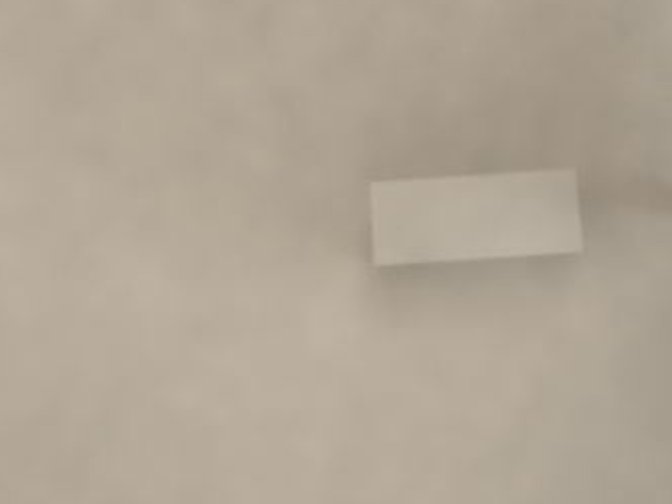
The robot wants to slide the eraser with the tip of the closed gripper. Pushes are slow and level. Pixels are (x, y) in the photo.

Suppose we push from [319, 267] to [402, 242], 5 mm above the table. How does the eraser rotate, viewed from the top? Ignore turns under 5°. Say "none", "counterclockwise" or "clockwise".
none
